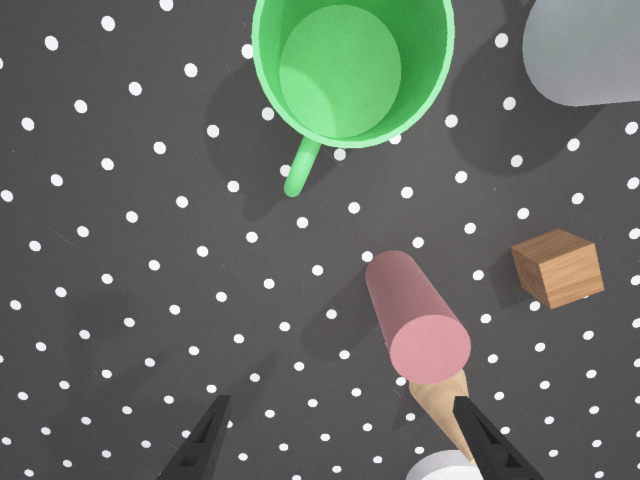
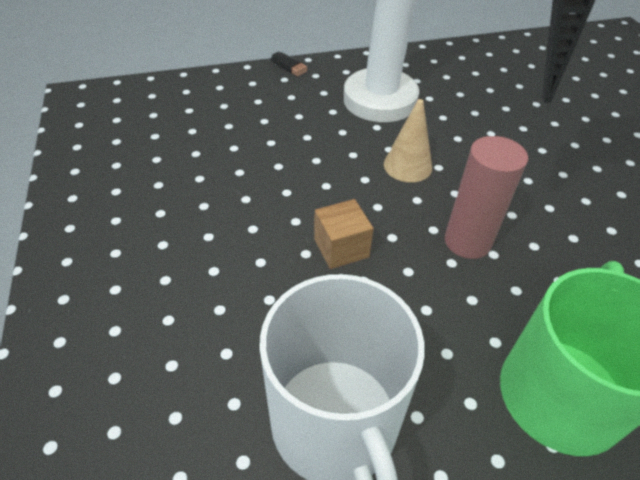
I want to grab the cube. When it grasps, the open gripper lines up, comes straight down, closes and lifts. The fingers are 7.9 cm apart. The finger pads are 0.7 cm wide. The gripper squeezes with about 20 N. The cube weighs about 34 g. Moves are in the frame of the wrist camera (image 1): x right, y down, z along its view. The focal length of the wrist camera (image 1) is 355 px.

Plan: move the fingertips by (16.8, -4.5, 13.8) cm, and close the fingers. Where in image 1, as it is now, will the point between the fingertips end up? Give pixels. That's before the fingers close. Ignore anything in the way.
(556, 258)

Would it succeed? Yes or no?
Yes

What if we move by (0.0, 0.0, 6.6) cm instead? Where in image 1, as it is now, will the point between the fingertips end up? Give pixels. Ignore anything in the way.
(335, 347)

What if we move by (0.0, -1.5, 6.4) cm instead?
(335, 321)
